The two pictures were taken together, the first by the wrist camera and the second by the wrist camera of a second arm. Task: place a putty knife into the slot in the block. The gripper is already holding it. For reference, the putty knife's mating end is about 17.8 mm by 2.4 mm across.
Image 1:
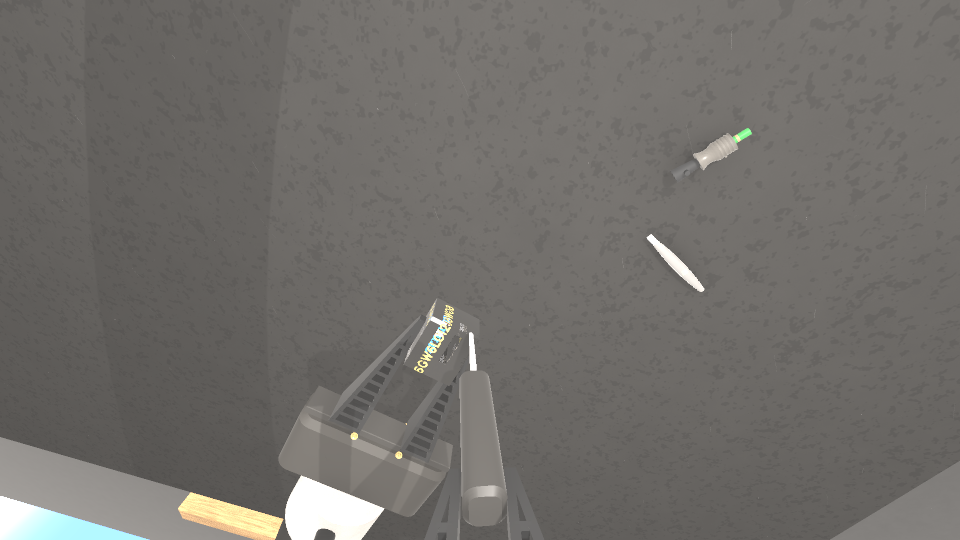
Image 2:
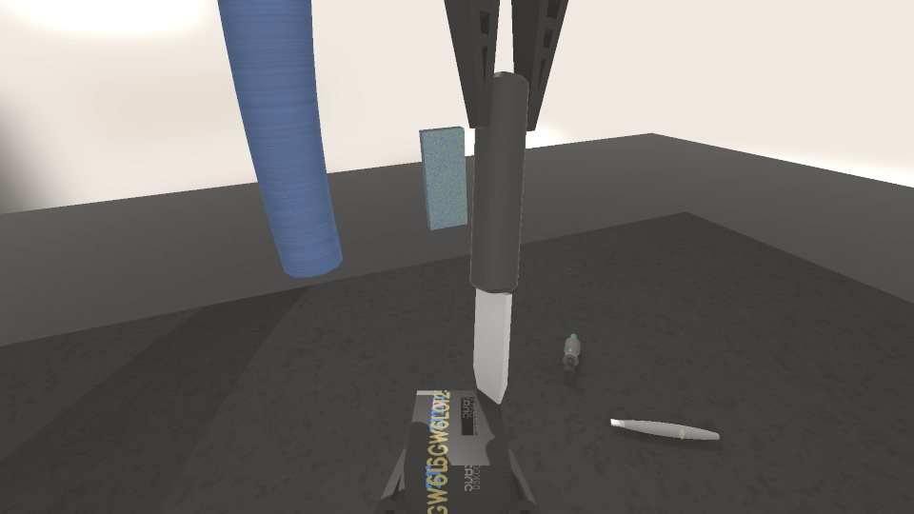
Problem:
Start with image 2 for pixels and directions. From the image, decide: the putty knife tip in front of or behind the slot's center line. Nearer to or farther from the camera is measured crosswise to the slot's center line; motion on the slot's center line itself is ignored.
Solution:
behind
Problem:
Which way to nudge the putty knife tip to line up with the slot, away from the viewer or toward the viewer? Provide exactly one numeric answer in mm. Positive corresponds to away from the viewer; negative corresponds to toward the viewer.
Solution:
-11
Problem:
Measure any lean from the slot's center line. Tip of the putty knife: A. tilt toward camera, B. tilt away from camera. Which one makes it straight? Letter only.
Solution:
B
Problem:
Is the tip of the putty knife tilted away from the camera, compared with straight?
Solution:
No
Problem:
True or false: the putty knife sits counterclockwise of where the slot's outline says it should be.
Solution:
True.
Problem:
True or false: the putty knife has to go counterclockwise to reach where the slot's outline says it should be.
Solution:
False.
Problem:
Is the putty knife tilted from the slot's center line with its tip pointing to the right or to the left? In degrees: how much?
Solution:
left, 1°
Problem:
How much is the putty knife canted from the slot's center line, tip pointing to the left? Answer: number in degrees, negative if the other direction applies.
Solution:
+1
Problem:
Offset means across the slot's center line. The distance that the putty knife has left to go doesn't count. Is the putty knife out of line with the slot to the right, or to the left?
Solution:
right
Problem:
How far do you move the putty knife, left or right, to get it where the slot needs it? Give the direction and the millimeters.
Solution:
7 mm left
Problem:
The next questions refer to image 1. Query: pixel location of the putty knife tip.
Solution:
(470, 342)
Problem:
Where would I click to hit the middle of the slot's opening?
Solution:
(450, 350)
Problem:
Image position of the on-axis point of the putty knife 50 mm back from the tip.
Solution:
(475, 394)
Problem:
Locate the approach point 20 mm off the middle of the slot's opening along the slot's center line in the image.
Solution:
(447, 369)
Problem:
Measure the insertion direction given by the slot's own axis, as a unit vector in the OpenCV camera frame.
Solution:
[-0.01, -0.35, 0.94]
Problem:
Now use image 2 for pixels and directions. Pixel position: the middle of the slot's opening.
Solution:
(468, 414)
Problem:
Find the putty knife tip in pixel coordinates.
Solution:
(488, 395)
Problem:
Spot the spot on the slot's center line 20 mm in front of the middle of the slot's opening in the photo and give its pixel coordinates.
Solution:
(468, 362)
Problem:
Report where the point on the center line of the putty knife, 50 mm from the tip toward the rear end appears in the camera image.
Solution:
(494, 263)
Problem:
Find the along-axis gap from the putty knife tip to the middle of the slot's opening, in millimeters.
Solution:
0 mm
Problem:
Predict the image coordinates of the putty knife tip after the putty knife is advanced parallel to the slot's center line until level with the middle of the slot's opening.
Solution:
(488, 396)
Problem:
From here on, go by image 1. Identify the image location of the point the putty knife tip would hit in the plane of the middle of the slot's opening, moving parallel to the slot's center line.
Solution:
(470, 342)
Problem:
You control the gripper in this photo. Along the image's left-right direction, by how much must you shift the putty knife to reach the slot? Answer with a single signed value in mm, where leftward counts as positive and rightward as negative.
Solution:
+12 mm
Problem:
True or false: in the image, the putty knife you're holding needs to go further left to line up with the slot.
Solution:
True
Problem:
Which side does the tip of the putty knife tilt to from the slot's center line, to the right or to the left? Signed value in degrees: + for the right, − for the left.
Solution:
-3
